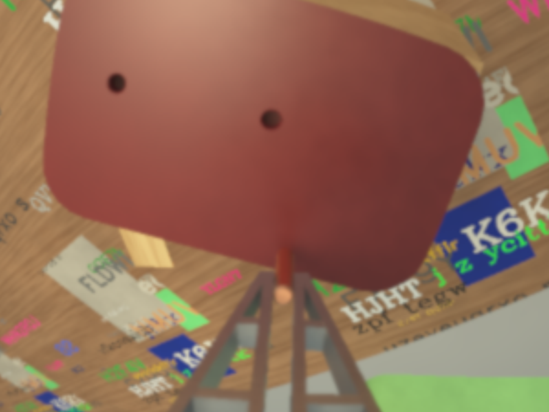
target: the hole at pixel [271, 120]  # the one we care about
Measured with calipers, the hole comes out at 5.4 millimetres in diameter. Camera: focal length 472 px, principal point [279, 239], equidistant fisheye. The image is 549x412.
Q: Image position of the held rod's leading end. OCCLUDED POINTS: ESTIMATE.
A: [285, 254]

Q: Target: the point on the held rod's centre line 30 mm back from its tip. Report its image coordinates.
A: [283, 291]

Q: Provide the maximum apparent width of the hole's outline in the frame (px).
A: 20 px

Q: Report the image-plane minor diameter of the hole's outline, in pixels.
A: 19 px

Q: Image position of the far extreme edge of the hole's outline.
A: [269, 129]

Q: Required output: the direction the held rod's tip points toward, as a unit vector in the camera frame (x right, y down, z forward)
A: [0.03, -0.27, 0.96]

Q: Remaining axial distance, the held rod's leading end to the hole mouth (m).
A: Can't tell exactly from nearly end-on: roughly 0.0000 to 0.0130 m. A look from the side would settle it.

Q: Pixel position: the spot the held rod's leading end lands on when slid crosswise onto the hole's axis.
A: [270, 121]

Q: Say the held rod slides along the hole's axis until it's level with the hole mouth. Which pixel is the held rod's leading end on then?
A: [285, 252]

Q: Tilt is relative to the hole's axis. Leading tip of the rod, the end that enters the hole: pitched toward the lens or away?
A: Away

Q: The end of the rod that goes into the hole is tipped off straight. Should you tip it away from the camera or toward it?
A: toward

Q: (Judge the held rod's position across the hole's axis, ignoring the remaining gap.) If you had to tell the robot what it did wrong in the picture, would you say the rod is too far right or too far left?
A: I'd say it's too far right.

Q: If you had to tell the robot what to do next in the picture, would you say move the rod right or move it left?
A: I'd say move it left.

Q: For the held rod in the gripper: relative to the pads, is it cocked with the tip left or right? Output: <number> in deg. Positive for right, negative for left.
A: 0

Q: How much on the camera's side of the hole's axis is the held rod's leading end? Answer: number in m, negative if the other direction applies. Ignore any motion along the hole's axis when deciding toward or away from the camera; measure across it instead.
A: -0.0399

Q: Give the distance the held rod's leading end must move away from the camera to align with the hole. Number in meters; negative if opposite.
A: -0.0399
